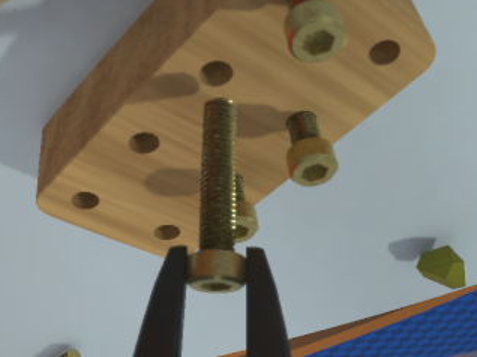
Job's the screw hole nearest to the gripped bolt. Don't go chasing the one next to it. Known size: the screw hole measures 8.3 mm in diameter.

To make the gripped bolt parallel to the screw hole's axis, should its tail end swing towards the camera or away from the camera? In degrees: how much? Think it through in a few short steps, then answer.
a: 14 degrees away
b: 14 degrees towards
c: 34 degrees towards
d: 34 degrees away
Tip at (220, 105)
30 mm back along its center line: (217, 225)
If it were straight, that would be at (235, 207)
The difference has a component of 19.6 px away from the camera
At about 2.76 px/mm, that's 19.6 / 2.76 = 7.1 mm
Its tail end leans asin(7.1 / 30) = 14° that way, so its tip points towards the camera
So: b
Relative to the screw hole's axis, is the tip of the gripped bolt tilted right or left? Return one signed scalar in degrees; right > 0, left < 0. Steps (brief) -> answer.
Tip at (220, 105)
30 mm back along its center line: (217, 225)
If it were straight, that would be at (235, 207)
The difference has a component of 21.4 px left
At about 4.76 px/mm, that's 21.4 / 4.76 = 4.5 mm
Its tail end leans asin(4.5 / 30) = 9° that way, so its tip points right
So: 9
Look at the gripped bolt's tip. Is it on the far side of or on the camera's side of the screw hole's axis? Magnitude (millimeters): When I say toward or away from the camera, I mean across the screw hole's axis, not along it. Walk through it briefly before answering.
Tip at (220, 105), screw hole at (216, 73)
Gap along the axis ≈ 7.2 mm
Pushed straight in, it lands at (216, 84)
Its miss has a component of 11.0 px away from the camera
Scale that way ≈ 3.05 px/mm
Offset = 11.0 / 3.05 = 3.6 mm
So: 3.6 mm to the far side
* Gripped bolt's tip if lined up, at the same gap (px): (219, 94)
